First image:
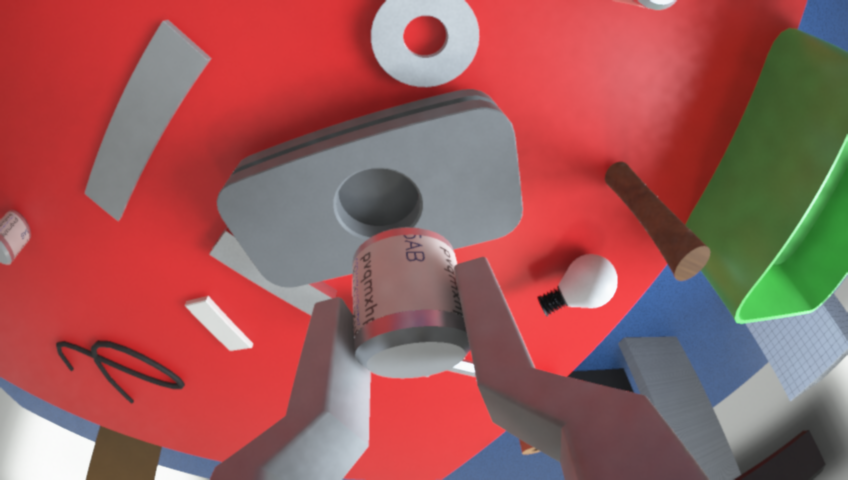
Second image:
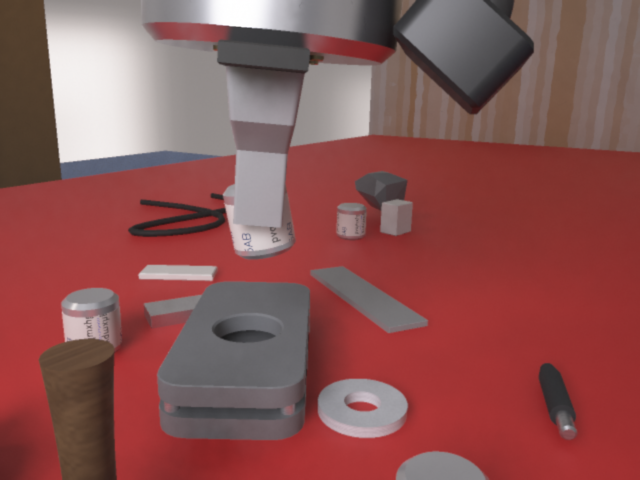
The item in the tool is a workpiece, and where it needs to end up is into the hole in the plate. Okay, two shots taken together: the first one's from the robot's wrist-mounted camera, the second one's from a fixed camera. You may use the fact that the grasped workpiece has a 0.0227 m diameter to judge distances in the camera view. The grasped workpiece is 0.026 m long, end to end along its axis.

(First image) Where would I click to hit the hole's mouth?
(378, 206)

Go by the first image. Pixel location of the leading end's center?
(402, 255)

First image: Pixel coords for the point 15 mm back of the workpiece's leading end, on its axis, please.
(409, 313)

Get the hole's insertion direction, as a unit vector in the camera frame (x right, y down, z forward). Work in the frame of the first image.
[-0.09, -0.64, 0.76]

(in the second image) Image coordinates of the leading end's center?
(266, 251)

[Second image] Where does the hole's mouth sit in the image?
(248, 326)

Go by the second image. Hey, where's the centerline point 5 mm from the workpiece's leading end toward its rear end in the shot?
(264, 238)

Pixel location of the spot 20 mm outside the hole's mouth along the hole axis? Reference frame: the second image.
(247, 279)

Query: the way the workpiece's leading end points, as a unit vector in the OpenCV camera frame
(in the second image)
[0.16, 0.95, 0.26]

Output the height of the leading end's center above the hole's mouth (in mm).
34.8

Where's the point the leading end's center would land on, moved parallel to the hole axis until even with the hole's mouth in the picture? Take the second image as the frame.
(266, 337)

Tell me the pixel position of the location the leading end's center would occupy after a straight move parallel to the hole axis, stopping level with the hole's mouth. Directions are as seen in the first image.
(398, 177)

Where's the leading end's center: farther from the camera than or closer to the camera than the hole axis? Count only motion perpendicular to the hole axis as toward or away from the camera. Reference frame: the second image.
closer

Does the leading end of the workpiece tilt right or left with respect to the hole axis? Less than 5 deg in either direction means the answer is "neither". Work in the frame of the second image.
right

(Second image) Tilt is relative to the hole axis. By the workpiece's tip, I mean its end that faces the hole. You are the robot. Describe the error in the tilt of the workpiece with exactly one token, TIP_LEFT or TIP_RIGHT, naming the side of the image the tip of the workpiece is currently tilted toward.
TIP_RIGHT

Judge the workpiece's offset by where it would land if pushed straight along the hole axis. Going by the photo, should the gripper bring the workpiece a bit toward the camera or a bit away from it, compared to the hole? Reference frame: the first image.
A bit away from the camera, 10.7 mm.

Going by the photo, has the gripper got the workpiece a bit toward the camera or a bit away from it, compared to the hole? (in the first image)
A bit toward the camera, 10.7 mm.

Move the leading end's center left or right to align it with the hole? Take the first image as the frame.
left

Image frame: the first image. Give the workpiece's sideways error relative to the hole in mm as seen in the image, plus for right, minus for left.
+6.3 mm
